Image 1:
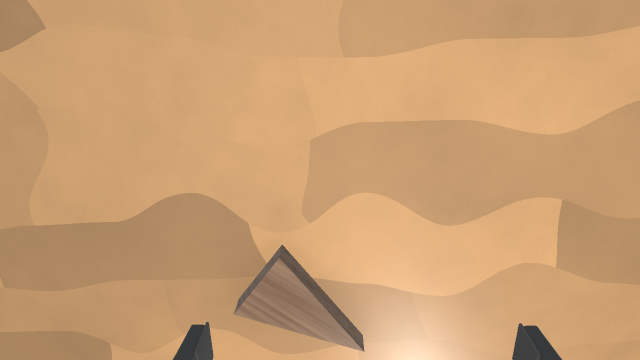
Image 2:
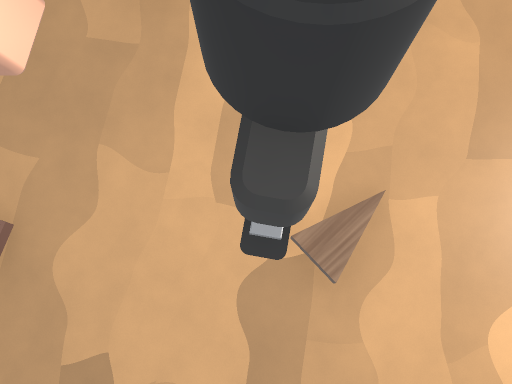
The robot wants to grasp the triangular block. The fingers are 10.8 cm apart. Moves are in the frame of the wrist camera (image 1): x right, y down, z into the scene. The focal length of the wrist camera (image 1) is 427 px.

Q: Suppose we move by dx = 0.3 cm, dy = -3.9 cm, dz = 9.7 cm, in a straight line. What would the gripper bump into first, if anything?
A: The table
